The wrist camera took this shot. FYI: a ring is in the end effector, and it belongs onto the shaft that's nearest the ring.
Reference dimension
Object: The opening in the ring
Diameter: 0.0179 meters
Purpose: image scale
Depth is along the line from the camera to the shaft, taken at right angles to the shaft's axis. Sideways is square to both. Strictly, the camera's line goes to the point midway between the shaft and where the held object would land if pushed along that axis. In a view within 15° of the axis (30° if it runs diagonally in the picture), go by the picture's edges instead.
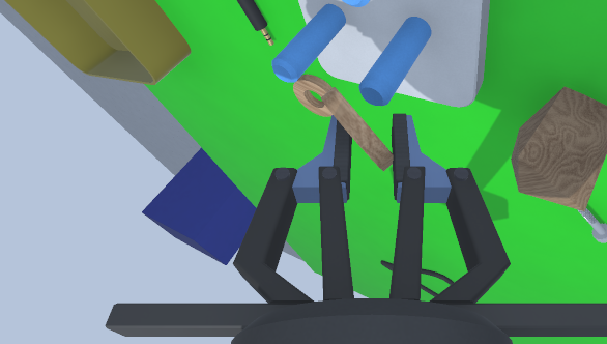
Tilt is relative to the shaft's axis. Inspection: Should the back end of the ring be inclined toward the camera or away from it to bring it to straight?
The back end should be inclined 32° toward the camera.

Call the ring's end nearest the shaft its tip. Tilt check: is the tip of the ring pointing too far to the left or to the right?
right

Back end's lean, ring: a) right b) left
b

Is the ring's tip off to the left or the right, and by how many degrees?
The right, 16°

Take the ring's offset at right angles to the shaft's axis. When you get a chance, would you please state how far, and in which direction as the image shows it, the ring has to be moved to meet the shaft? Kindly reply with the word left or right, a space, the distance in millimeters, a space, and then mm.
left 3.7 mm

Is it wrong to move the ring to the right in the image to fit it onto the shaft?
Yes

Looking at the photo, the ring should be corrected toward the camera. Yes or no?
Yes

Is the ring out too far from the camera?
Yes
